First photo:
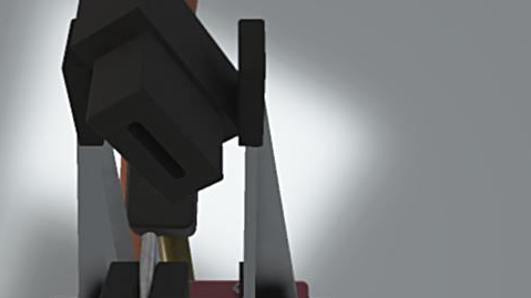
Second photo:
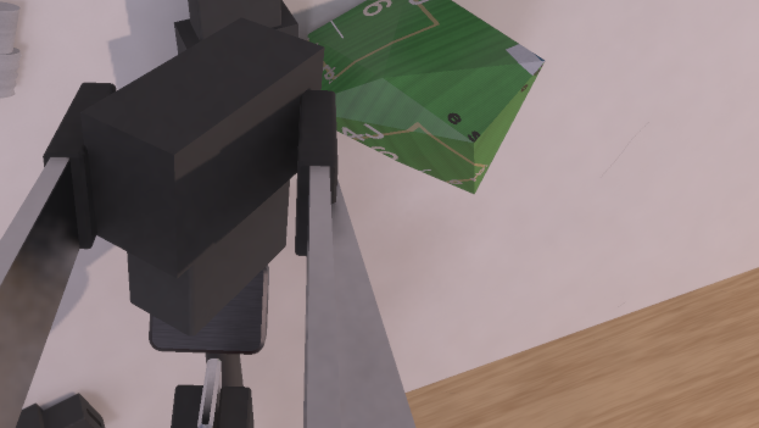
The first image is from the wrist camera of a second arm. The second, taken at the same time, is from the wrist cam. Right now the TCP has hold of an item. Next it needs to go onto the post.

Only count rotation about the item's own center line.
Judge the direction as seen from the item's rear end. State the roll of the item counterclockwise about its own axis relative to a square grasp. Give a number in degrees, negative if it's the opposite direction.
-32
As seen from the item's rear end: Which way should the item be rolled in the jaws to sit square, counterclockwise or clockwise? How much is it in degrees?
Counterclockwise, 32°
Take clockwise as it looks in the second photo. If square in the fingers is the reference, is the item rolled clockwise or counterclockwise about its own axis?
Clockwise
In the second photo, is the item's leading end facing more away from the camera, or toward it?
Away
